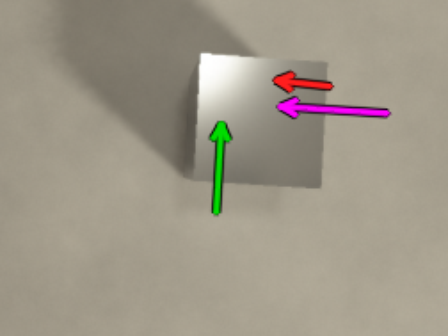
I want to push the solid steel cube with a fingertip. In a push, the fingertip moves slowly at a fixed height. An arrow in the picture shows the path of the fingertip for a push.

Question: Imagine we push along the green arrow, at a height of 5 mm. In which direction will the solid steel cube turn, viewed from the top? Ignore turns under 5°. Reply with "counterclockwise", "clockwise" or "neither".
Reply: clockwise
